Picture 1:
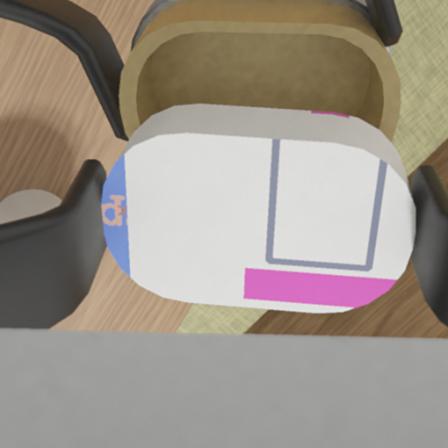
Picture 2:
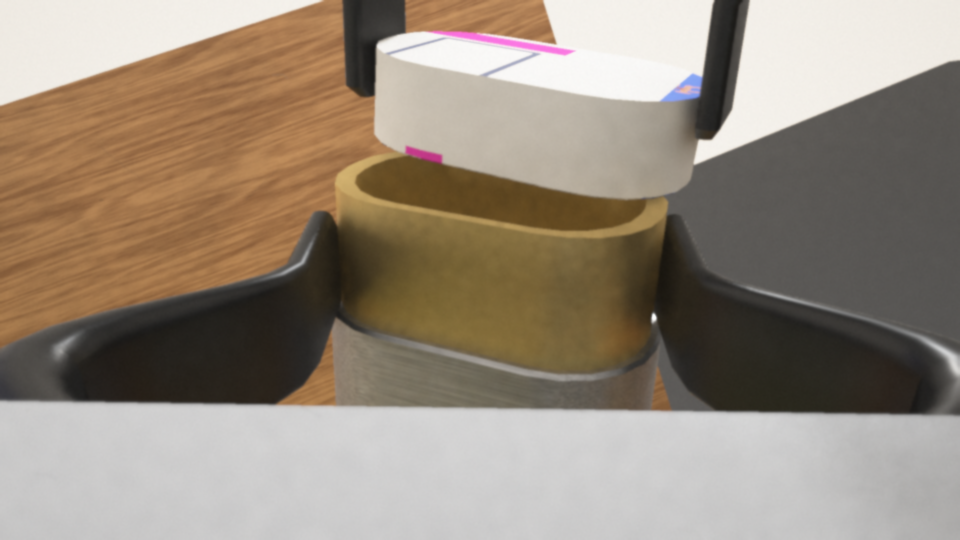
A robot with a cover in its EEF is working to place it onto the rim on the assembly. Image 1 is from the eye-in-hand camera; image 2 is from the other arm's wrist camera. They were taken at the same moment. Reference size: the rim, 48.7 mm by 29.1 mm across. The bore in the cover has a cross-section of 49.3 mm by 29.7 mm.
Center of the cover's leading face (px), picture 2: (529, 149)
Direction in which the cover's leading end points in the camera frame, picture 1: [0.09, -0.47, 0.88]

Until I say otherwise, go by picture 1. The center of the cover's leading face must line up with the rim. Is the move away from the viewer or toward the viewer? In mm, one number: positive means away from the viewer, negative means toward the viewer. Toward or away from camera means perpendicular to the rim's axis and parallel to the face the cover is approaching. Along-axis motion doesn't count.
-15
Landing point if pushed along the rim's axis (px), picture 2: (528, 159)
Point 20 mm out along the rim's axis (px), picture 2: (503, 46)
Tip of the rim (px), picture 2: (497, 187)
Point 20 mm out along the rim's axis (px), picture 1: (258, 152)
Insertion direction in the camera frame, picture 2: [-0.03, 0.91, 0.41]

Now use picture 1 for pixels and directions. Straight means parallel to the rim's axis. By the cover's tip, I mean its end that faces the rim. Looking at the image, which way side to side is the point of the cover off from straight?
Right
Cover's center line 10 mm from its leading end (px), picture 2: (536, 87)

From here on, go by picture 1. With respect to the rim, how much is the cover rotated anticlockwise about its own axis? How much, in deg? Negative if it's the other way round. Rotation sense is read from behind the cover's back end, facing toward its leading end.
-1
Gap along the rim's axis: 2 mm
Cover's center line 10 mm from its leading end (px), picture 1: (257, 216)
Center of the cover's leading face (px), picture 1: (261, 190)

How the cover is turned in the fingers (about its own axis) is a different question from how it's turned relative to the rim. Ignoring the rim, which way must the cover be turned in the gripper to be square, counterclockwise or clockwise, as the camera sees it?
It must be turned counterclockwise in the gripper.

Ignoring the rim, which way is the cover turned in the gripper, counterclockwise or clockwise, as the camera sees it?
It's turned clockwise in the gripper.

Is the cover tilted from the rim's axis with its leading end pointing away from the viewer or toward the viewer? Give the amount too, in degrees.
0°
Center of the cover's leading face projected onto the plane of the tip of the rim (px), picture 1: (261, 186)
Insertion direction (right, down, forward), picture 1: [0.02, -0.47, 0.88]
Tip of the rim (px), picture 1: (259, 106)

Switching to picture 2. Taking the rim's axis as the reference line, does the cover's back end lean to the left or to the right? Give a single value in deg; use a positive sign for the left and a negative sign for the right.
-3

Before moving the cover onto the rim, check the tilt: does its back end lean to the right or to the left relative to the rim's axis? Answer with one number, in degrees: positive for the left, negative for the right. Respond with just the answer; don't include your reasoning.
-3
